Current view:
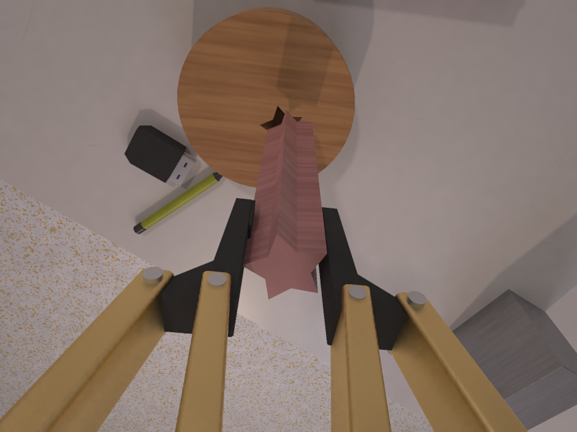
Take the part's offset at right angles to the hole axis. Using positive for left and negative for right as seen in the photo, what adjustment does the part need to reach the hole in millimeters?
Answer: +5.1 mm
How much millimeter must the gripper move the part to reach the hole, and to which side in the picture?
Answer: 5.1 mm to the left
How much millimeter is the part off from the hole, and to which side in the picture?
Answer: 5.1 mm to the right
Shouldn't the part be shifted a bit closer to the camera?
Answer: No
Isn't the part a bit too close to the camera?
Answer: Yes
